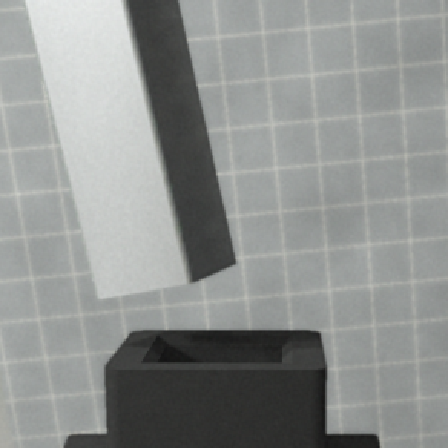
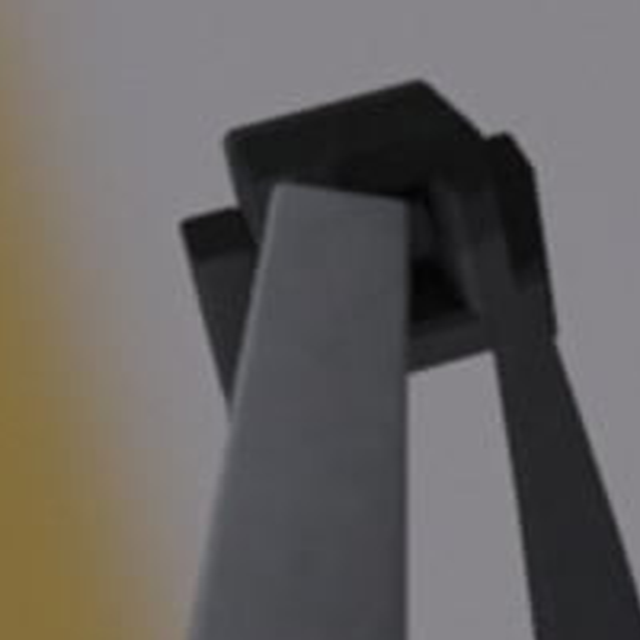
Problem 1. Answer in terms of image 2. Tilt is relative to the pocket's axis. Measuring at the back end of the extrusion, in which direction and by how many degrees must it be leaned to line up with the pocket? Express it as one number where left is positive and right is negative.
-12°
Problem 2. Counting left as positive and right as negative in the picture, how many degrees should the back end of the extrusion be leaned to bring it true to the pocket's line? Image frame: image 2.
-12°
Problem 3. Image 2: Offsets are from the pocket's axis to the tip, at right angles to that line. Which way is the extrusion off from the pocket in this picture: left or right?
left
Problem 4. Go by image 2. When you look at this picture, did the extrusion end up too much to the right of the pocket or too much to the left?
left
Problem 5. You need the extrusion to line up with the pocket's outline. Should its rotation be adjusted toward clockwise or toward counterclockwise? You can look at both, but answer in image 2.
It should be adjusted toward counterclockwise.
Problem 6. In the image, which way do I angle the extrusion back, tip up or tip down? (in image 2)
Tip down
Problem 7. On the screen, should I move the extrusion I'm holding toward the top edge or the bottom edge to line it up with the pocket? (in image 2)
bottom
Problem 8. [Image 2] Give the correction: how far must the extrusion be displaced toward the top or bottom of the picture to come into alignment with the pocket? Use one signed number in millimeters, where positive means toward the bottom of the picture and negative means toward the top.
+4 mm
